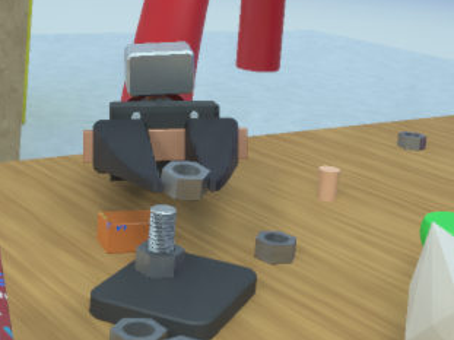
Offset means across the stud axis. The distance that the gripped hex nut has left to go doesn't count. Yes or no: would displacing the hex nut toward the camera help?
Yes
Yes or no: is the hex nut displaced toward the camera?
No
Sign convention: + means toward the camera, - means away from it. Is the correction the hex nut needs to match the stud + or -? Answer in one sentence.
The correction is +.
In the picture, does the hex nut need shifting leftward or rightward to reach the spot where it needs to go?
It needs shifting leftward.
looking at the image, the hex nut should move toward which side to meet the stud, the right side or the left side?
the left side
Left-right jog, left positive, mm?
8.4 mm
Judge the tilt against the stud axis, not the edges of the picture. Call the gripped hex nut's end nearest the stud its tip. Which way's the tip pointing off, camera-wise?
Away from the camera.
